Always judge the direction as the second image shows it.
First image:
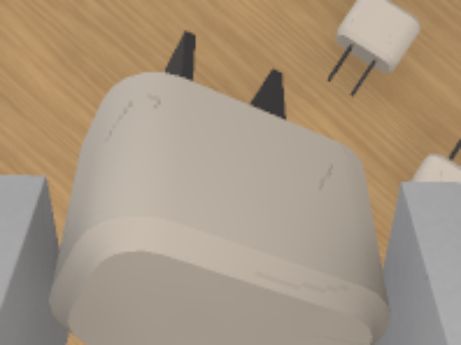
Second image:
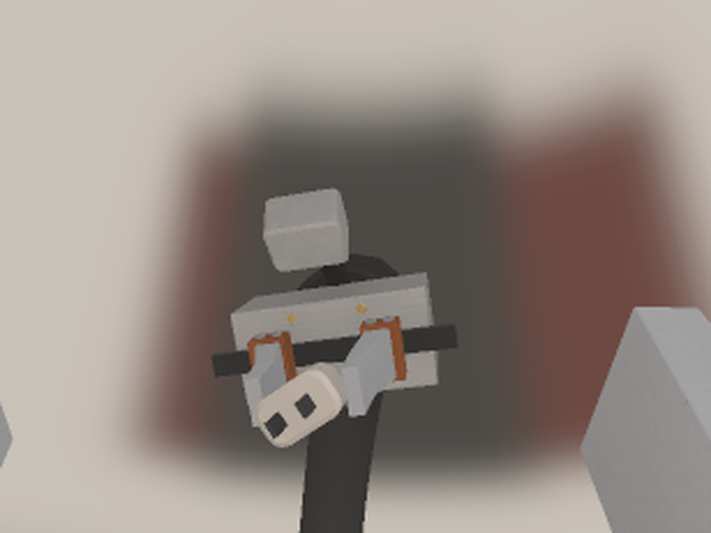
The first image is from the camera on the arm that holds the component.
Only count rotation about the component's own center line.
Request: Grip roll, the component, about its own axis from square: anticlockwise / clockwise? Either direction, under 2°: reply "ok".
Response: anticlockwise
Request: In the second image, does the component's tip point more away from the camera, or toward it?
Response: toward
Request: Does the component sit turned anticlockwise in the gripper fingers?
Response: yes
